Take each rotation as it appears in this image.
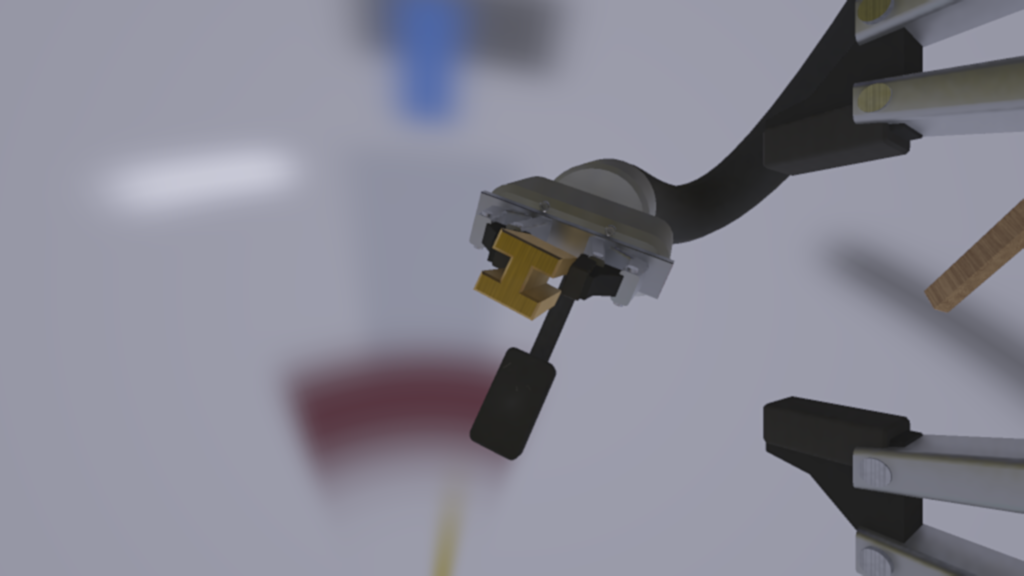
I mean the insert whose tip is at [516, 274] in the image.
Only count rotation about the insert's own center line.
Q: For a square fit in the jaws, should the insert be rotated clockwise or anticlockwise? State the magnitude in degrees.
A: Anticlockwise, 5°
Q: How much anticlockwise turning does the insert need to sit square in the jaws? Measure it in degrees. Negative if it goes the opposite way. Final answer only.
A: 5
